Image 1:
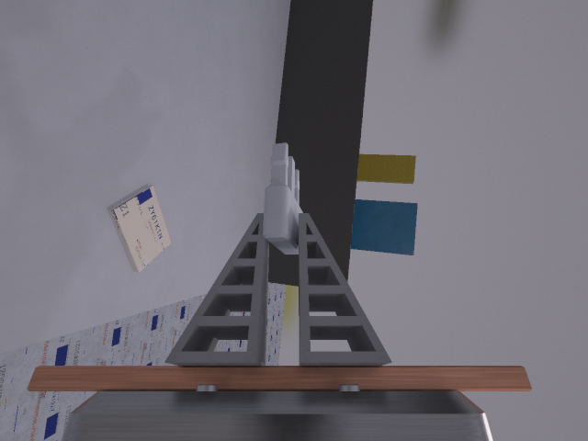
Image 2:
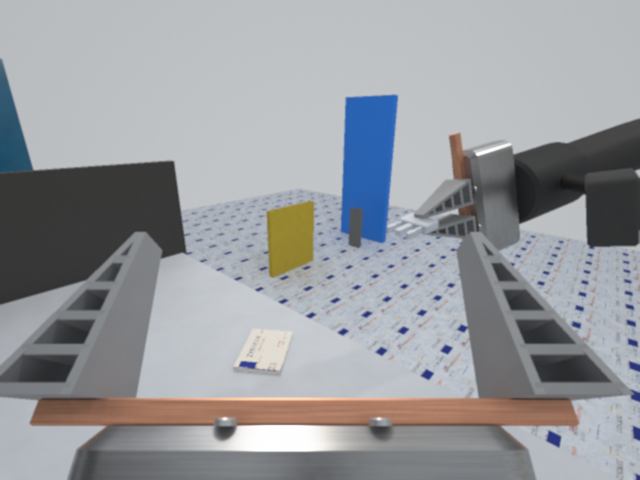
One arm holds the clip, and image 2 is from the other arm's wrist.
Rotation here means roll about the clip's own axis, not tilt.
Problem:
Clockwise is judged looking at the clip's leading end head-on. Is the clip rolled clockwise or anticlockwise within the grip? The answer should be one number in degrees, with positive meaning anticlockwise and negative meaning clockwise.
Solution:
-12
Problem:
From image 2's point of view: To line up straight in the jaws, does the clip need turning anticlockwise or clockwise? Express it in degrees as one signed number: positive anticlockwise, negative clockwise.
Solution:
12
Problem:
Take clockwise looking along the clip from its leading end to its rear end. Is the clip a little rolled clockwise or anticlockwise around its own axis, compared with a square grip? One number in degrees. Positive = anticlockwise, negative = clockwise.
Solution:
-12
